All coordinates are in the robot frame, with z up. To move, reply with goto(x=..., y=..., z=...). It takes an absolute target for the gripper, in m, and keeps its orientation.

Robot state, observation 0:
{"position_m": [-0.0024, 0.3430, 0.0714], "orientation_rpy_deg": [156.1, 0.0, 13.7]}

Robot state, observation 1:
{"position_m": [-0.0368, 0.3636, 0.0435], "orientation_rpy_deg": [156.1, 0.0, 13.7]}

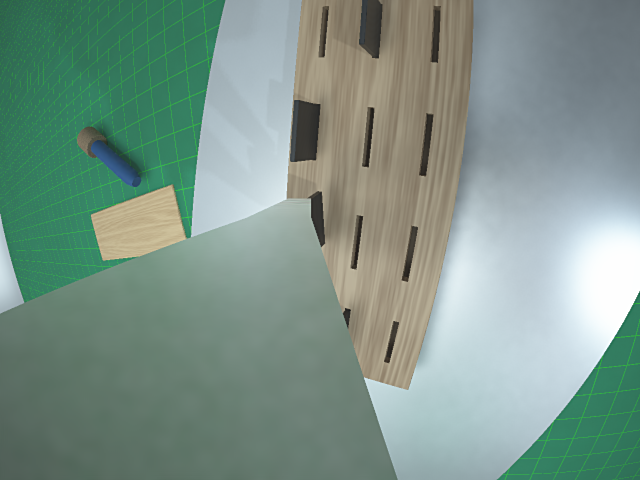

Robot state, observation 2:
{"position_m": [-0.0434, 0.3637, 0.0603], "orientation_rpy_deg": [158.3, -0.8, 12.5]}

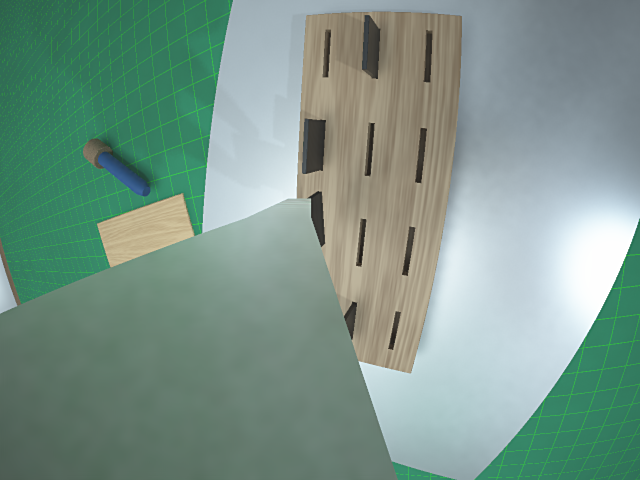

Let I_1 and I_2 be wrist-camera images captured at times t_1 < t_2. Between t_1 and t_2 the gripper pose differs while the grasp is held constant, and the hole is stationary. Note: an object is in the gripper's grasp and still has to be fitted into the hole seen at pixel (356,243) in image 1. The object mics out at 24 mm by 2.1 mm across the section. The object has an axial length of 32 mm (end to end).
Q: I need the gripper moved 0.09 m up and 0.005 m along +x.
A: goto(x=-0.0384, y=0.3637, z=0.1503)
